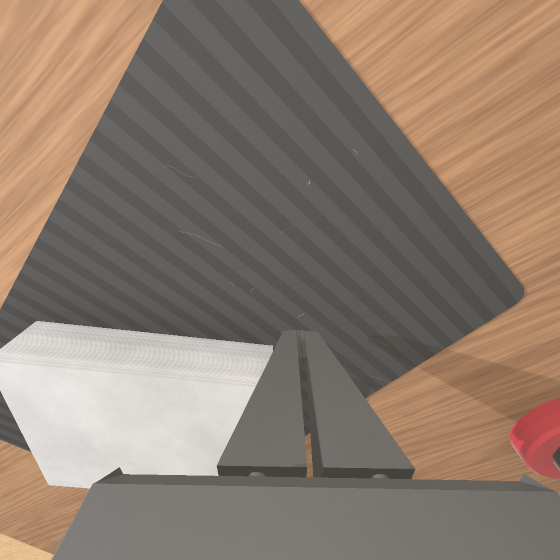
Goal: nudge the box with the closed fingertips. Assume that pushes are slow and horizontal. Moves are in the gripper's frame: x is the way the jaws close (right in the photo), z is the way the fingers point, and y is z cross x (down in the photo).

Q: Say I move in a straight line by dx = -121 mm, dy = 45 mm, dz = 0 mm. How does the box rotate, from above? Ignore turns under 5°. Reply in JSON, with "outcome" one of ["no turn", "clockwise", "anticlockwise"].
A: {"outcome": "anticlockwise"}

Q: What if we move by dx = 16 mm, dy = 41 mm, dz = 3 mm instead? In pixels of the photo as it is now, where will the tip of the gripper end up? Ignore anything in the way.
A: [321, 378]
